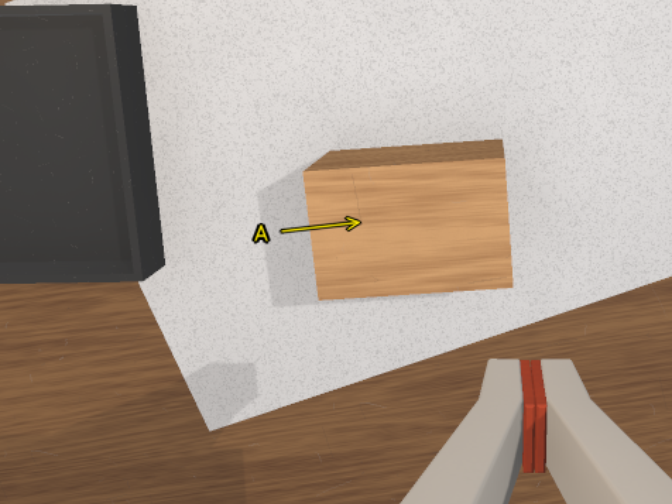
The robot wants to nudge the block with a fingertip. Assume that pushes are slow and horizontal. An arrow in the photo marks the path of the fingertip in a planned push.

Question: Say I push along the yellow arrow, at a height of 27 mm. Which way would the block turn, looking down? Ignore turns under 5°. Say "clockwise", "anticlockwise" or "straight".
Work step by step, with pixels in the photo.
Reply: The push goes from (281, 231) to (358, 222).
In the photo, it goes mostly right.
The center of mass is at (415, 214).
The push's line passes through the center of mass.
Pushing right, through the center of mass, slides it with almost no turn.
Answer: straight
